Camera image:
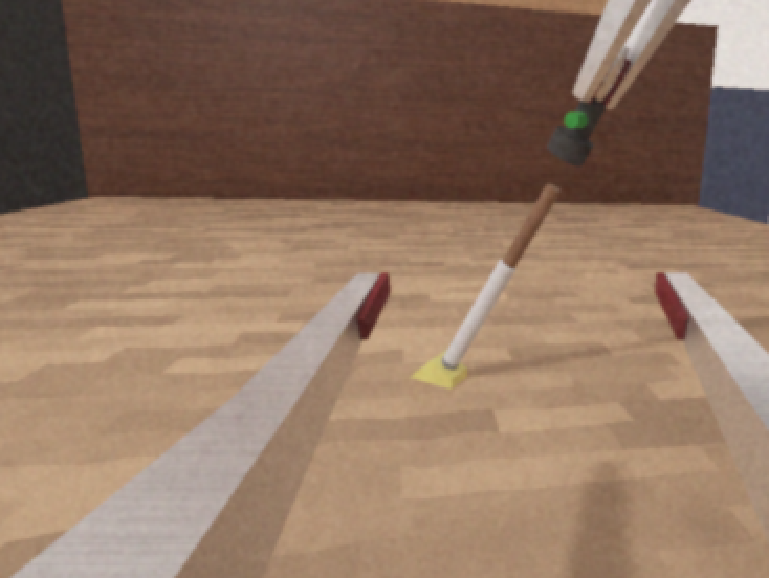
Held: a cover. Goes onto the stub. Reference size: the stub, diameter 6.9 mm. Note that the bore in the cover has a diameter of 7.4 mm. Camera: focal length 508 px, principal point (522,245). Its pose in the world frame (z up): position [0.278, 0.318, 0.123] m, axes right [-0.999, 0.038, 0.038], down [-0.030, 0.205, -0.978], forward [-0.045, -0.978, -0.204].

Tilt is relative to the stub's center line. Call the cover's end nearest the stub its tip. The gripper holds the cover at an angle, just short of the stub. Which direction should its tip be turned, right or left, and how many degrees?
Left, 2 degrees

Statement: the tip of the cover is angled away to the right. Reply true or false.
true

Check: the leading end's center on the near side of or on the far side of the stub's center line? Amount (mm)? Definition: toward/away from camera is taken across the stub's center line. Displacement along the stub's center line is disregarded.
Unclear from this view: probably between 6 mm to the near side and 9 mm to the far side. I'd look again from closer, or from another side.

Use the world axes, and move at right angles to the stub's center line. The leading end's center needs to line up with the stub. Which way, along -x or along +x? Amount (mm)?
2 mm -x

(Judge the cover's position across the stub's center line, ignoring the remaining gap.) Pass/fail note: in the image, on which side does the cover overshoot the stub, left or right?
Left

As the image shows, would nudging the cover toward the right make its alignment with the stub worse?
No

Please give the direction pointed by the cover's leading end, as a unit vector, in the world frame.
[0.40, -0.27, -0.88]

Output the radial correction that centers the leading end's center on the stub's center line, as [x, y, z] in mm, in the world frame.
[-2.2, 2.6, -1.7]

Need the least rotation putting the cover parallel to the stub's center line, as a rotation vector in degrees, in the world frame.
[2, -2, 2]

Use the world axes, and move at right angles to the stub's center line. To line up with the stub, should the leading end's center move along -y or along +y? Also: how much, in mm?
Unclear from this view: somewhere between 4 mm -y and 10 mm +y. A closer look or another angle would help.
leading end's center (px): (564,155)
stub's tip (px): (554,187)
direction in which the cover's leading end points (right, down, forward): [-0.44, 0.79, 0.43]
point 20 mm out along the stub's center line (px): (578,147)
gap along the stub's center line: 14 mm
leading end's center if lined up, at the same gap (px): (570,160)
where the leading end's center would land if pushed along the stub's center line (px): (549,182)
